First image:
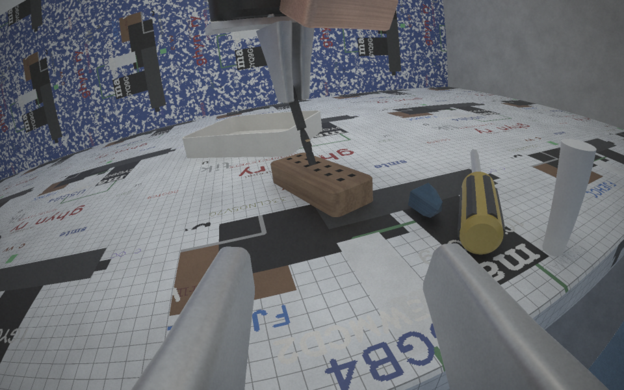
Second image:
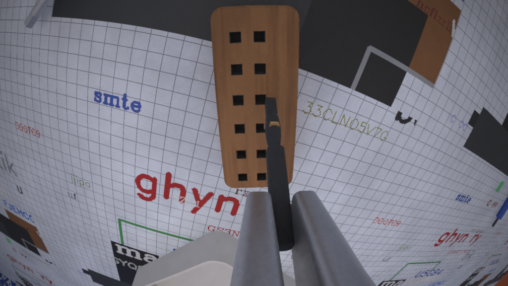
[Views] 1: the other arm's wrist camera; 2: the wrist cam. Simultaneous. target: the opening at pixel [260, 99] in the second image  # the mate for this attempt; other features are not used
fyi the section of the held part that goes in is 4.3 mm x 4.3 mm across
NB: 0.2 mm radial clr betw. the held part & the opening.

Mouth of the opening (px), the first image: (317, 169)
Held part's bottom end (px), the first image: (312, 165)
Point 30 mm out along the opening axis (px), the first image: (313, 132)
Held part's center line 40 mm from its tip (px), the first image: (297, 115)
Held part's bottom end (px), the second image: (270, 101)
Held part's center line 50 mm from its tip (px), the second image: (279, 206)
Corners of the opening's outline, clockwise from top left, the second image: (255, 94), (265, 94), (265, 104), (255, 104)
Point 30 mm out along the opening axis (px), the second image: (264, 125)
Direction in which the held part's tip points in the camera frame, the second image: [-0.02, -0.77, 0.64]
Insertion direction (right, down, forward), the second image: [-0.02, -0.49, 0.87]
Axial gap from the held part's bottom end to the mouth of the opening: 0.0054 m
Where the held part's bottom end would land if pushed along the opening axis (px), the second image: (269, 97)
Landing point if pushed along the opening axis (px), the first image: (313, 171)

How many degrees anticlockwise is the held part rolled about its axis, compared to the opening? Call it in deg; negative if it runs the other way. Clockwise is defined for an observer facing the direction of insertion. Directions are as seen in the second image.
-5

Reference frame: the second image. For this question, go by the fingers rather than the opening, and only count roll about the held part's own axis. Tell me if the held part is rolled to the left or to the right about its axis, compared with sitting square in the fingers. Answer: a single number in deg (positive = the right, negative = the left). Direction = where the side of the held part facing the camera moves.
2

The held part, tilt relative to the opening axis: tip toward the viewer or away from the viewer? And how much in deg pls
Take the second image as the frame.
Toward, 21°

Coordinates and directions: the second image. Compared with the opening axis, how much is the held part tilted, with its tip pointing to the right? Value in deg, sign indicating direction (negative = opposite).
5
